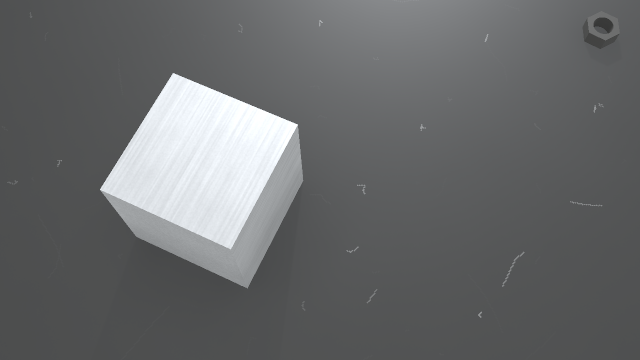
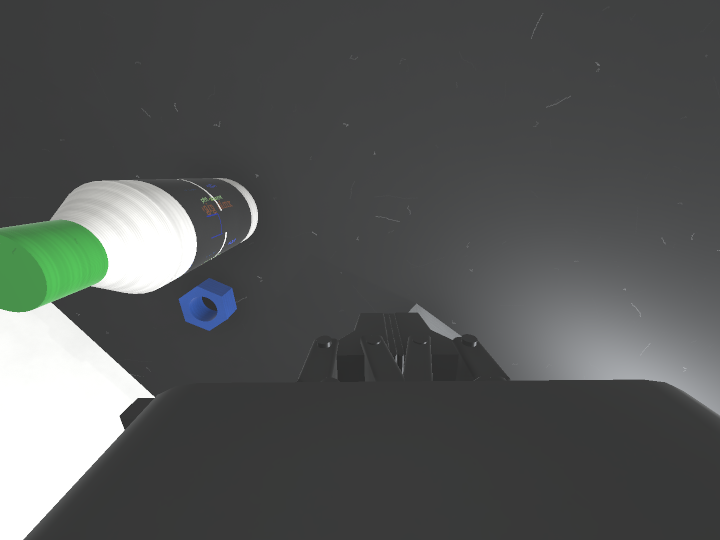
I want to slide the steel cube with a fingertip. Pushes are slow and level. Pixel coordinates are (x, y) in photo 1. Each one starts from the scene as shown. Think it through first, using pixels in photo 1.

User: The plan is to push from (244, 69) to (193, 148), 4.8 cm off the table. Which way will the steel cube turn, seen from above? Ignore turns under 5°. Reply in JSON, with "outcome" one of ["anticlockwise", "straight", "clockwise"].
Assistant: Center of mass: (211, 184)
Looking along the push, its line passes 1.0 cm right of the center of mass.
Pushing on the right turns it counterclockwise.
Answer: {"outcome": "anticlockwise"}

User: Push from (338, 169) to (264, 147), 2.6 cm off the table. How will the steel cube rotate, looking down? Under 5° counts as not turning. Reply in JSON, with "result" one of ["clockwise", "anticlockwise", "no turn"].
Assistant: Center of mass: (211, 184)
Looking along the push, its line passes 2.6 cm right of the center of mass.
Pushing on the right turns it counterclockwise.
Answer: {"result": "anticlockwise"}
